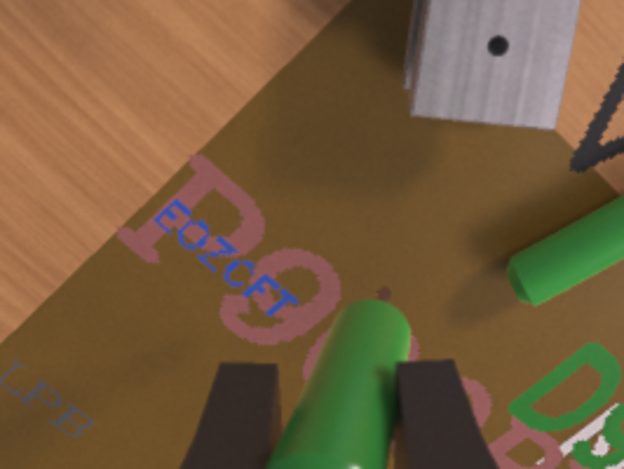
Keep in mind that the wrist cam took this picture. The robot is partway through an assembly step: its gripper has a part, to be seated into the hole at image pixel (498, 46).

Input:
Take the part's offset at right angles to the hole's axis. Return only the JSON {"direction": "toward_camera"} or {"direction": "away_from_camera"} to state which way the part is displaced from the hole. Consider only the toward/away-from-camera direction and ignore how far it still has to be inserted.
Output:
{"direction": "away_from_camera"}

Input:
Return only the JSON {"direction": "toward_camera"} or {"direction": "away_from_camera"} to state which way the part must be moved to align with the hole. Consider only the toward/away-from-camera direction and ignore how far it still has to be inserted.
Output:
{"direction": "toward_camera"}

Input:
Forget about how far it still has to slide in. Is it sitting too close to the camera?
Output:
No

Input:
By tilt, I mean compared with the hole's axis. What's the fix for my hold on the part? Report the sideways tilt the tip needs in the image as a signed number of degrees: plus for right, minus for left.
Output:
-4°

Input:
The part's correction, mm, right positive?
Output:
24.2 mm

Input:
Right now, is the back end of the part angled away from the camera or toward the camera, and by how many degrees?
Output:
Toward the camera, 15 degrees

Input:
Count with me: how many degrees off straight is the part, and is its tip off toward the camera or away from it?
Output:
15 degrees, away from the camera.
